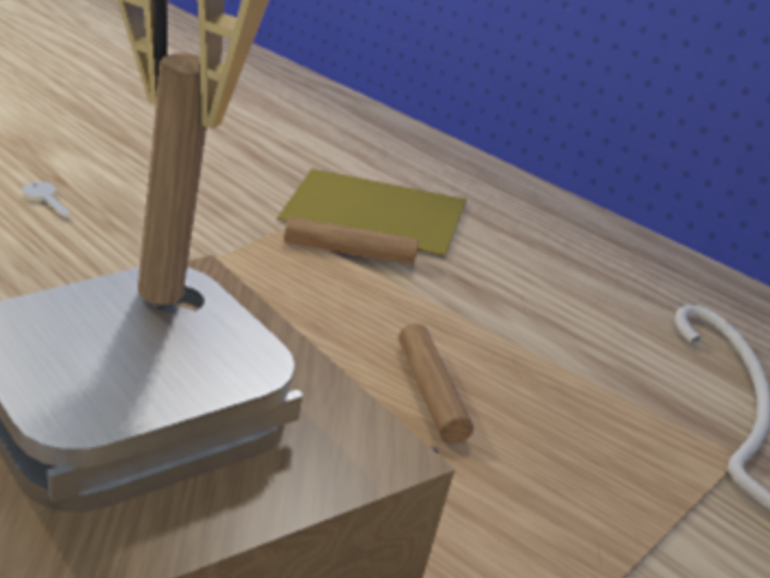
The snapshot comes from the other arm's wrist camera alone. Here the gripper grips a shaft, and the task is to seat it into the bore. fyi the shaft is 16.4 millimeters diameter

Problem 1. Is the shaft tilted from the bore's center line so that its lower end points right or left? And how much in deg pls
4° left
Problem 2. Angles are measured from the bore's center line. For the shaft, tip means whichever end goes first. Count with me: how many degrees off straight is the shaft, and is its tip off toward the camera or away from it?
2 degrees, away from the camera.
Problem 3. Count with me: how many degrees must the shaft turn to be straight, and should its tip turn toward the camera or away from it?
2 degrees, toward the camera.
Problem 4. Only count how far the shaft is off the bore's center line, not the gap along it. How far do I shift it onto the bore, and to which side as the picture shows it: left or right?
6.1 mm to the right
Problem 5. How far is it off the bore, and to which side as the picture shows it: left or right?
6.1 mm to the left
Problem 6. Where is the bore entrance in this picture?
(177, 299)
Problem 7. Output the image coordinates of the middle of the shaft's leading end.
(160, 292)
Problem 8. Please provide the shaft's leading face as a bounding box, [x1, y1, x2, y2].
[139, 280, 181, 304]
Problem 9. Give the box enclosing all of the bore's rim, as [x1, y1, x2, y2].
[150, 284, 205, 314]
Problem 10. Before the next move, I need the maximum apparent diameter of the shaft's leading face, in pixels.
42
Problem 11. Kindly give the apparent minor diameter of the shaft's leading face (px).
24
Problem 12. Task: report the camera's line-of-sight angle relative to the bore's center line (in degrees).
58
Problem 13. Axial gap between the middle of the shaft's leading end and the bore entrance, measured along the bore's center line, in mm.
1.6 mm
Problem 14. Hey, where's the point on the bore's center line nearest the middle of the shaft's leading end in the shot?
(177, 295)
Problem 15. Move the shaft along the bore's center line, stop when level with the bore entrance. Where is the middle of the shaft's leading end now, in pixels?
(160, 296)
